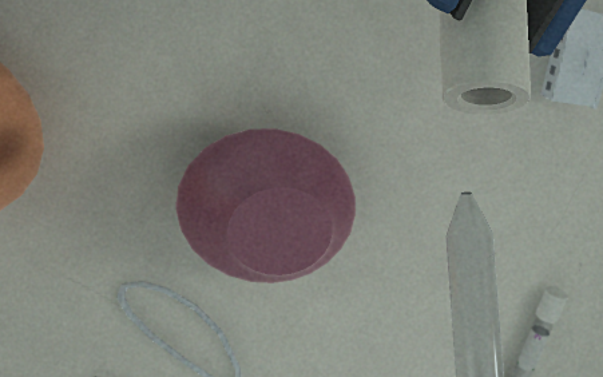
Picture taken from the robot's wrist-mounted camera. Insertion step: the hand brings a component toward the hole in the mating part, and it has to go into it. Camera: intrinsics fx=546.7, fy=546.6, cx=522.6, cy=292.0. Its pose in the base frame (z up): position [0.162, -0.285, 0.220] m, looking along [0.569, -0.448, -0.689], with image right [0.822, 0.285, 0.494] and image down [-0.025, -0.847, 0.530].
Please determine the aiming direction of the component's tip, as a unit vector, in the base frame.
[-0.01, 0.80, -0.60]
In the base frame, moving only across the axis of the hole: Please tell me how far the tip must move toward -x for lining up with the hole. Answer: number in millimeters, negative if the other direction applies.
-8.6
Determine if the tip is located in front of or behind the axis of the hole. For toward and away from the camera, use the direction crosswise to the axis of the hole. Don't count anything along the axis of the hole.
In front
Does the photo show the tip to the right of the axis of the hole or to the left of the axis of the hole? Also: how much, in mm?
Left, 5.5 mm
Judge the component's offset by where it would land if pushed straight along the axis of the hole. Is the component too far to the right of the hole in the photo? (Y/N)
N
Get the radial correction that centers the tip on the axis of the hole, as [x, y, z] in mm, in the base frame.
[8.6, -2.2, -3.2]
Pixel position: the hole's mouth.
(486, 99)
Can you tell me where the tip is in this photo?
(466, 193)
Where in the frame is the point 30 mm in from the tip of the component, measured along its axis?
(476, 334)
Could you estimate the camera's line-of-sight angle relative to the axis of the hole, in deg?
69°
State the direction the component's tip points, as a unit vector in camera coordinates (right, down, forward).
[-0.08, -1.00, 0.05]
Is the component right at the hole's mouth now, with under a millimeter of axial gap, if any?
No
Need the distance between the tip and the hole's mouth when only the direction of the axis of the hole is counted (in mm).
23.1 mm
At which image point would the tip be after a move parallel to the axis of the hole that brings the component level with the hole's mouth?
(461, 86)
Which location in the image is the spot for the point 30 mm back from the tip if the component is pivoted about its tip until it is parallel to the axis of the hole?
(472, 334)
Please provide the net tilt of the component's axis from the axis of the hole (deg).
2°
